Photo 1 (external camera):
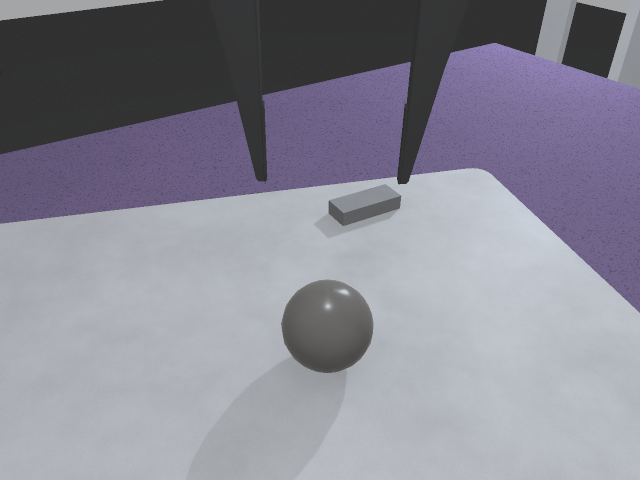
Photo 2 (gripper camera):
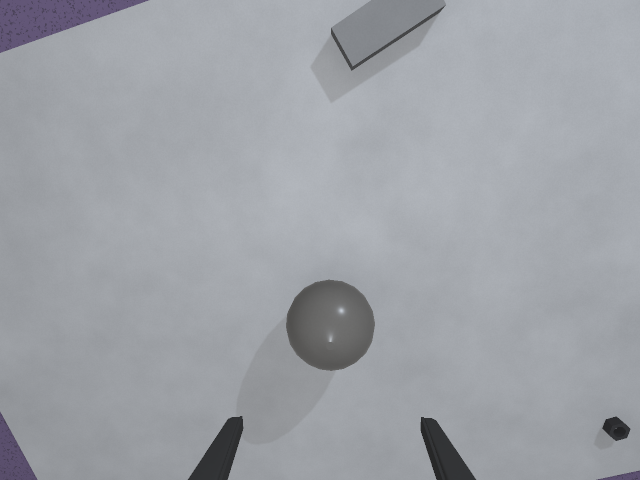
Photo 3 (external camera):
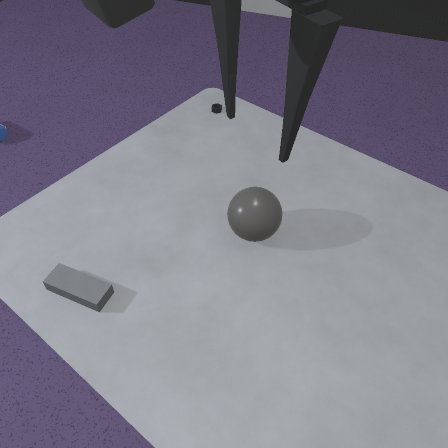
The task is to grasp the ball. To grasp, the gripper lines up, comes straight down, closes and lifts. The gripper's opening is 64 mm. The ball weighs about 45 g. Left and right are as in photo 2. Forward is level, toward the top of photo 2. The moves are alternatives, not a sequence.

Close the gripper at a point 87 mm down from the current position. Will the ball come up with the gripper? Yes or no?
Yes

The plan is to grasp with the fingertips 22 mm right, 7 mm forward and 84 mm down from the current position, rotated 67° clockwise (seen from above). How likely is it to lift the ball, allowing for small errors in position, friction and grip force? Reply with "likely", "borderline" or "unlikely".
unlikely

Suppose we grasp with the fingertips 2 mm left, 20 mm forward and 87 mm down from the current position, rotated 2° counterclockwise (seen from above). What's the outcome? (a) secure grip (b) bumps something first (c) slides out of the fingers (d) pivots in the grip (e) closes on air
c

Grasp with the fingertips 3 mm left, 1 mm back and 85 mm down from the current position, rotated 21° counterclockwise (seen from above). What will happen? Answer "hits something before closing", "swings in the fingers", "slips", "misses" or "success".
success

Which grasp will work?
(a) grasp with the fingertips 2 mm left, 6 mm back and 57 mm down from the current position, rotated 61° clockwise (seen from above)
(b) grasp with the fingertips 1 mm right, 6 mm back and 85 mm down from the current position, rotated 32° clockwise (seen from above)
(b)

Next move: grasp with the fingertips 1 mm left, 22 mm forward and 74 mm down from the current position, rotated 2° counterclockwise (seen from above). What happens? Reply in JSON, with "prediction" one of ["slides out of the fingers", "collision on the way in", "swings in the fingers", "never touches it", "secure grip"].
{"prediction": "never touches it"}

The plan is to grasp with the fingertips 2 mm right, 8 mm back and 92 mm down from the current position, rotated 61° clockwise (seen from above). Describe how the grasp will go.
It's held firmly, and lifts cleanly.

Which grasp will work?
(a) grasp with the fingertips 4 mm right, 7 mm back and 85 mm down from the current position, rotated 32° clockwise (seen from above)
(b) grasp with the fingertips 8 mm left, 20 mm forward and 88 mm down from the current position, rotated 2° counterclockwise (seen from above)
(a)

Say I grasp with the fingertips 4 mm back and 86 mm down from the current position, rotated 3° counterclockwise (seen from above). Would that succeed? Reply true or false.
true

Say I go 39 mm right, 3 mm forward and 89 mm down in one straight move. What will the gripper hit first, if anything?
The ball

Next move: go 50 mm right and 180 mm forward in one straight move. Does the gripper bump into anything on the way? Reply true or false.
false
